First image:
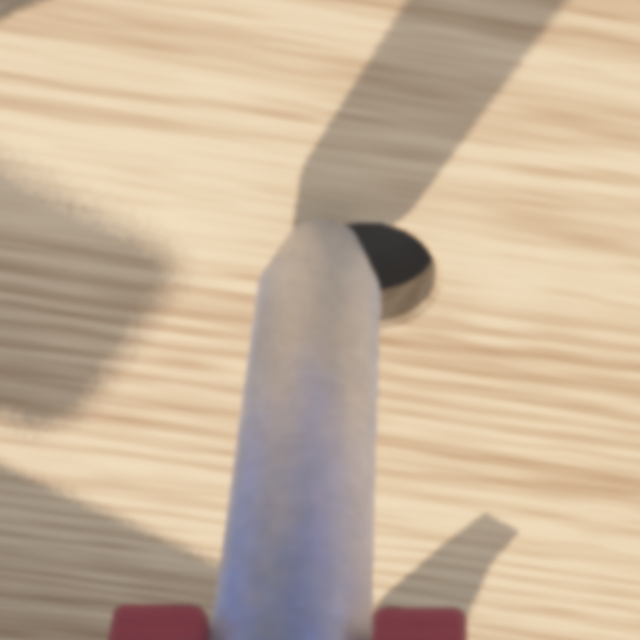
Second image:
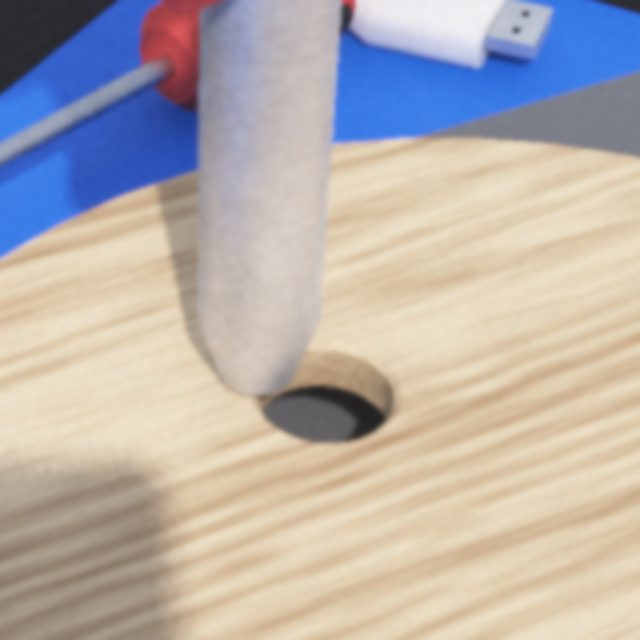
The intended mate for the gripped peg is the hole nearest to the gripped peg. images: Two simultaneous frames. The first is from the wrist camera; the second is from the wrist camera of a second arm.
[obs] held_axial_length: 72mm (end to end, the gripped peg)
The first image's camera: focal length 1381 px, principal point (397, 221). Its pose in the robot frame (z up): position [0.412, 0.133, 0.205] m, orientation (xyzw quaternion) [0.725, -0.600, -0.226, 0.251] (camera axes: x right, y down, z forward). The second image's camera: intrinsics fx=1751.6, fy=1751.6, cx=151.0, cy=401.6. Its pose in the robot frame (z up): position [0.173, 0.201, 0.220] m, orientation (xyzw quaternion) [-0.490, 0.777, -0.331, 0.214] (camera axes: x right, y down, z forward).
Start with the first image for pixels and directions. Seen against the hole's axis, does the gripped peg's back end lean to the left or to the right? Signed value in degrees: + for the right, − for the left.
1

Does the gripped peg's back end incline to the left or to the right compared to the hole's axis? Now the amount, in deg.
1° right

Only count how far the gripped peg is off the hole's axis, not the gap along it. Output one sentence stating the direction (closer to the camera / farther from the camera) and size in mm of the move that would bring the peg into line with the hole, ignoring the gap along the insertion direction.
Move it 5.5 mm farther from the camera.

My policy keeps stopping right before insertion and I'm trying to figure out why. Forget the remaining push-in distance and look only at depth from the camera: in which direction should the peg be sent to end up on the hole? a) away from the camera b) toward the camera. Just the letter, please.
a

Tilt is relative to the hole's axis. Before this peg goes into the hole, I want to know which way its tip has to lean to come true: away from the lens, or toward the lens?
Toward the lens
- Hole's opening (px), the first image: (370, 277)
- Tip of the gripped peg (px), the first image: (322, 248)
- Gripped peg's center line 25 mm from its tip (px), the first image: (310, 398)
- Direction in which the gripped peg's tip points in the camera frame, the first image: [0.01, -0.61, 0.79]
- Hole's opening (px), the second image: (325, 390)
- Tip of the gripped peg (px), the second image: (256, 370)
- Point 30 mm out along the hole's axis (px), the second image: (342, 183)
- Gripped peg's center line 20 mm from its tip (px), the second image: (261, 231)
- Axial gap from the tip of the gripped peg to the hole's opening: 1.8 mm
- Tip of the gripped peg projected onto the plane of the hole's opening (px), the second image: (256, 381)
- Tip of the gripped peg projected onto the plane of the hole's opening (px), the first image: (323, 238)
